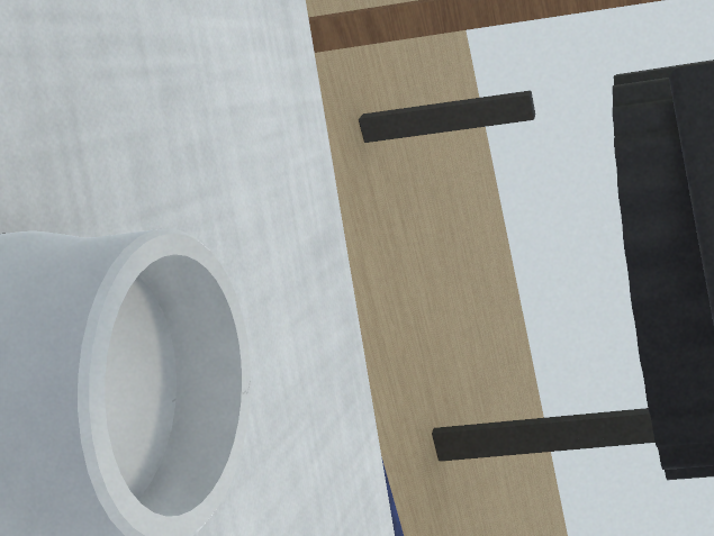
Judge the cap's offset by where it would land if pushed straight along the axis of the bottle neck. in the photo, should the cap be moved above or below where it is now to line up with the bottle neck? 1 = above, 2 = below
2

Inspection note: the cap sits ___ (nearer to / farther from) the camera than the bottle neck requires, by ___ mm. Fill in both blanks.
Nearer to, 9 mm

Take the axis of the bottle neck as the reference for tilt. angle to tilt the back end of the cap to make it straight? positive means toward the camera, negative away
-2°

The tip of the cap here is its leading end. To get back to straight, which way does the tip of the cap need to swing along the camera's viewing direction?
Toward the camera
